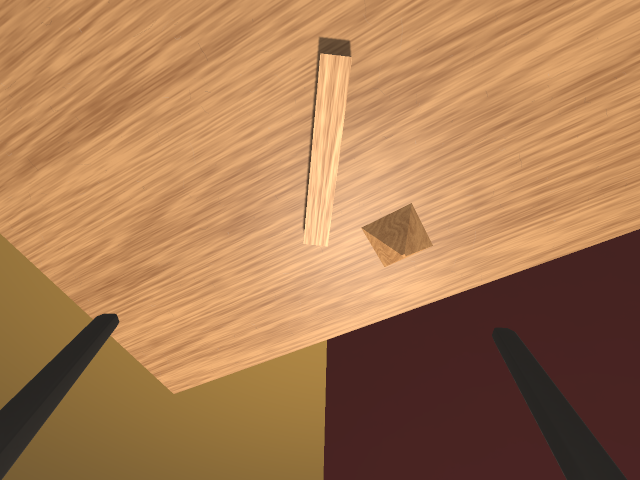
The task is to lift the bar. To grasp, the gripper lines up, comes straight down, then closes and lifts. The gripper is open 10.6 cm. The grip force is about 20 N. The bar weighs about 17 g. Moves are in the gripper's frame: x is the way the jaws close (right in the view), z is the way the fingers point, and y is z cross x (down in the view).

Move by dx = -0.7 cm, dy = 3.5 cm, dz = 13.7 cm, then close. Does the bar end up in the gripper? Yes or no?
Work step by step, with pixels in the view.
Open fingertips: (232, 219) and (388, 223)
Their height above the table: 2.1 cm
Way in: clear.
Between the pads: nothing. They close 0.8 cm short of it.
Answer: No

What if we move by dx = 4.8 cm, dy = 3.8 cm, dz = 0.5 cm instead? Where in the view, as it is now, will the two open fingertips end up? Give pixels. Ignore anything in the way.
(291, 396) and (601, 409)

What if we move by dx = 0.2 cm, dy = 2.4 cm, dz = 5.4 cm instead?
(202, 277) and (436, 284)
